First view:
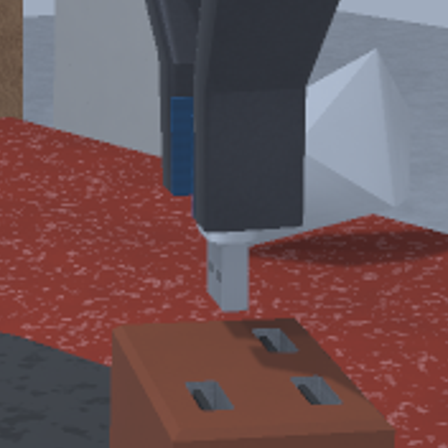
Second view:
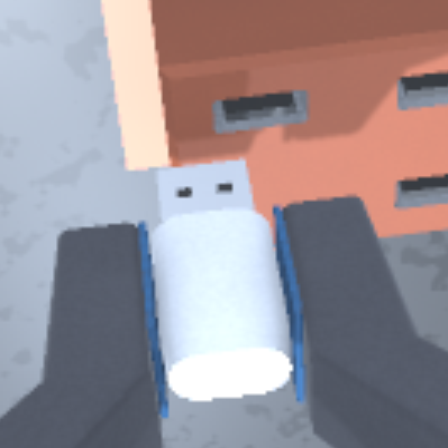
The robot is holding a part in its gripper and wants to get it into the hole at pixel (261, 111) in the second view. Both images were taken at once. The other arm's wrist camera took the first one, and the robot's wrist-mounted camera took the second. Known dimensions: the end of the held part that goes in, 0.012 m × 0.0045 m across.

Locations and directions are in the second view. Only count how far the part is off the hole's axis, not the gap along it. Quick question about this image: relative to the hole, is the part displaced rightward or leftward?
It's displaced leftward.

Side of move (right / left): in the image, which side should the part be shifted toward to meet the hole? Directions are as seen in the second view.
Right

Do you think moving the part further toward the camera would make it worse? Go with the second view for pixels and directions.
No

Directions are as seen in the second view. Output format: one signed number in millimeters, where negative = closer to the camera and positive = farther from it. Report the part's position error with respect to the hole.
5

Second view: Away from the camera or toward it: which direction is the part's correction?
Toward the camera.

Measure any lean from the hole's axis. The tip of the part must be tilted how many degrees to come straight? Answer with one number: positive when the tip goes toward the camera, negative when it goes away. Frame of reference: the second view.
-2.7°

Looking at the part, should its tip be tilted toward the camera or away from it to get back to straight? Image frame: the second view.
away
